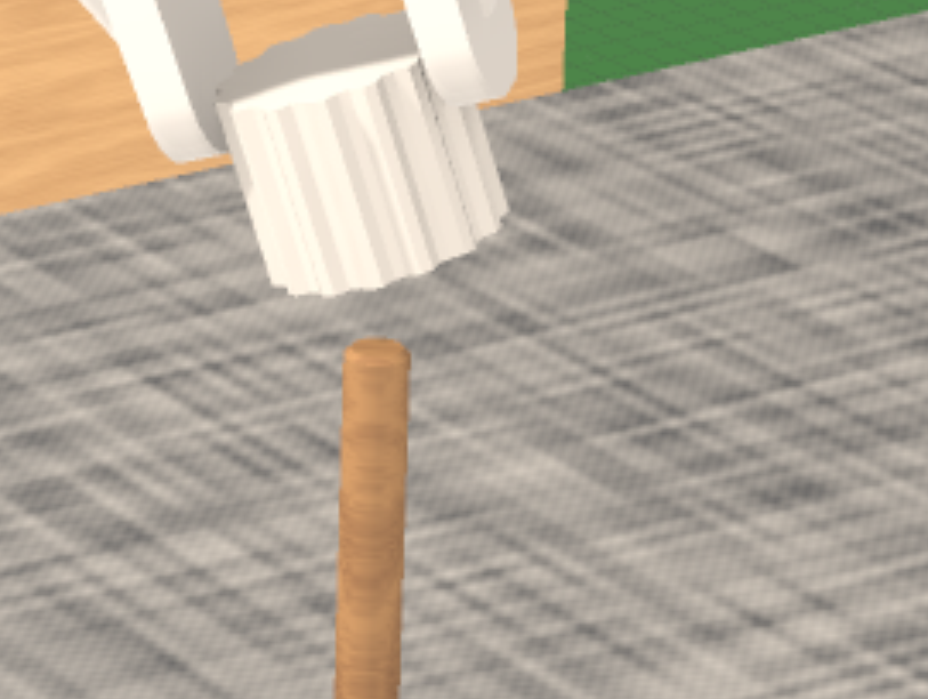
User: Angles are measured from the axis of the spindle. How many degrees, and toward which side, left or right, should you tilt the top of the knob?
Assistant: 18.0 degrees, right
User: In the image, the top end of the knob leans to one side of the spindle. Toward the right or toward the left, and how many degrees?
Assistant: Toward the left, 18.0°
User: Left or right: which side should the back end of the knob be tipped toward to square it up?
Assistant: Right
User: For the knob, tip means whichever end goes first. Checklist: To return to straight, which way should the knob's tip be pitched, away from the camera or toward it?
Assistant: The tip should be pitched 1.7° away from the camera.
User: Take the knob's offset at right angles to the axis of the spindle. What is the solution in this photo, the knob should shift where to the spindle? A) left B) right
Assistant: A
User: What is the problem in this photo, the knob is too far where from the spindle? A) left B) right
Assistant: B
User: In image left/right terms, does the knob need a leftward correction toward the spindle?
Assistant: Yes
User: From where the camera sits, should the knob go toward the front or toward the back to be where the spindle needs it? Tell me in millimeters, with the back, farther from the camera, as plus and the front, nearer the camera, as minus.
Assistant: -12 mm
